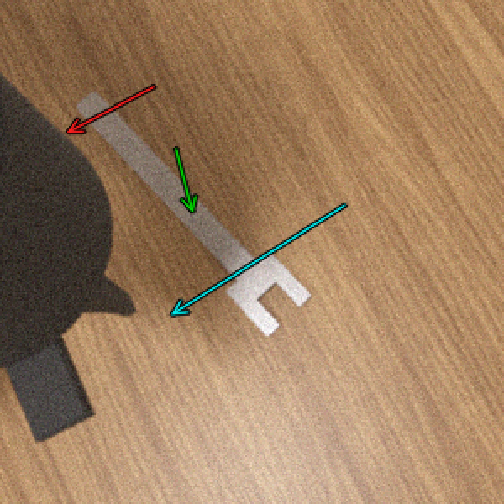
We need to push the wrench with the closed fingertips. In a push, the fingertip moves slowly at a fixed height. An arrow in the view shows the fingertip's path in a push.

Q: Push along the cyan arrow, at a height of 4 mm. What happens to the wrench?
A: It slides, and turns clockwise by about 35° (seen from above).
